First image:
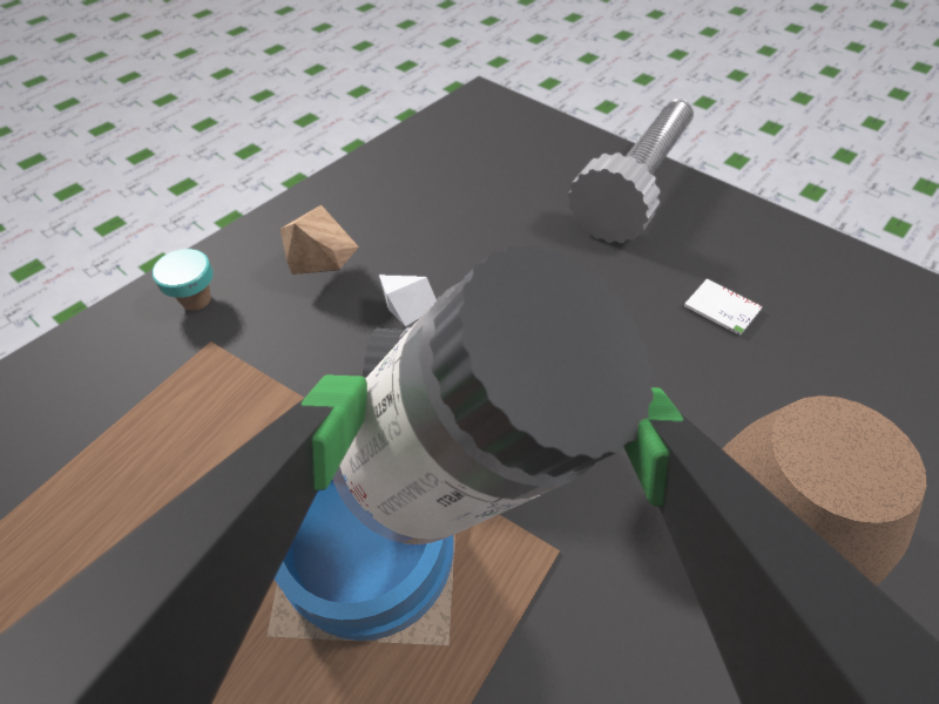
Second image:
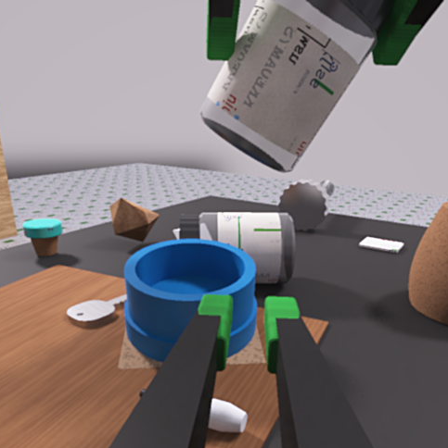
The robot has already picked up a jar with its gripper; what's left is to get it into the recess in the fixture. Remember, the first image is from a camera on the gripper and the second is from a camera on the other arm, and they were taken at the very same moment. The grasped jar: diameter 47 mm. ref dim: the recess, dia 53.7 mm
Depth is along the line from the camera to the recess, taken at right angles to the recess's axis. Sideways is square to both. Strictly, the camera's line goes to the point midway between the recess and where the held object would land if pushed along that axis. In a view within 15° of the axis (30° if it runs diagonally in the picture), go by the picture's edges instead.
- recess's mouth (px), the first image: [354, 523]
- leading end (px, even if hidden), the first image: [408, 459]
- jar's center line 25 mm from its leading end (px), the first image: [449, 428]
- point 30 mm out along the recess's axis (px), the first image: [339, 495]
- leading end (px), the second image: [244, 144]
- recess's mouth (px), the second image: [190, 265]
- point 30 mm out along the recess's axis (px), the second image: [189, 207]
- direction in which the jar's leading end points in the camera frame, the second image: [-0.51, 0.76, 0.39]
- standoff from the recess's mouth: 0.0579 m
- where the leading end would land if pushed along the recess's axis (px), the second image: [239, 263]
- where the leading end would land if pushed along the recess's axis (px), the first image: [423, 520]

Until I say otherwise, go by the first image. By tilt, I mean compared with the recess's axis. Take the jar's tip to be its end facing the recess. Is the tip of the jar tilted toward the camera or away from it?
away

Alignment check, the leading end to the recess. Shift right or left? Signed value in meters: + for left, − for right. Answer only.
0.0224

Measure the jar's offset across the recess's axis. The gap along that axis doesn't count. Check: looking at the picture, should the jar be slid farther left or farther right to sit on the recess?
Farther left

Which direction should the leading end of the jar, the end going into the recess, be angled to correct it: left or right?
right

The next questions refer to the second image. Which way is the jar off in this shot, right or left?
It's off to the right.

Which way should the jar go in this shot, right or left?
It should go left.
